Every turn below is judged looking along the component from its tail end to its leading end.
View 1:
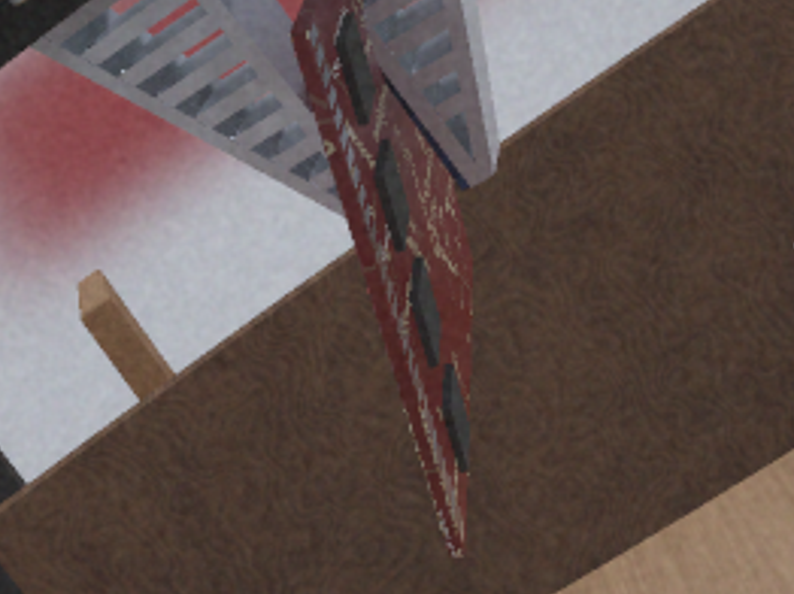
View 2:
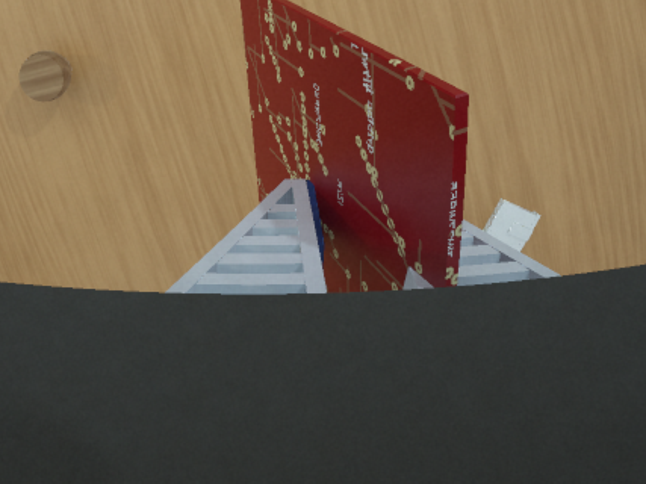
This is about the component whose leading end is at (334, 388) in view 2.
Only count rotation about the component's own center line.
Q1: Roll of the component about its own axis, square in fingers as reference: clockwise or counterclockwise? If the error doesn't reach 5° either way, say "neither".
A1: Counterclockwise
